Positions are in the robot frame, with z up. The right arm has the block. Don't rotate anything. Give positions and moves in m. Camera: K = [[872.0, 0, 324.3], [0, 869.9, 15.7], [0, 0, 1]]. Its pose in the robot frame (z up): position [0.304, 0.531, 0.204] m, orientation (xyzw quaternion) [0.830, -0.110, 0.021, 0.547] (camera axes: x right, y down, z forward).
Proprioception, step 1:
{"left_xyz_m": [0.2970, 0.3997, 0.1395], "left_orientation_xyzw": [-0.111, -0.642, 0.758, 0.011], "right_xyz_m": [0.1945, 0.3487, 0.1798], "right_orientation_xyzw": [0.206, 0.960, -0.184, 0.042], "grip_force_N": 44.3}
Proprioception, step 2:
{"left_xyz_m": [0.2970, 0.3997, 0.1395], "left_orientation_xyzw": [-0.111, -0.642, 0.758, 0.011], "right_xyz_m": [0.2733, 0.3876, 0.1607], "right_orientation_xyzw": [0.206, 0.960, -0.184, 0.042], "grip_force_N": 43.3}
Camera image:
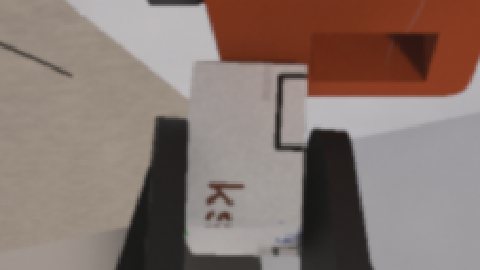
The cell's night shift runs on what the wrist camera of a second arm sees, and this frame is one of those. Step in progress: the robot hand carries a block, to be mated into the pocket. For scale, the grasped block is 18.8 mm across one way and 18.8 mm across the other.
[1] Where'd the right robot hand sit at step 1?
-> [0.1945, 0.3487, 0.1798]

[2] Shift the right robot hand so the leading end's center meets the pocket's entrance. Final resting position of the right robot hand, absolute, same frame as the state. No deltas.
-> [0.2948, 0.3911, 0.1618]
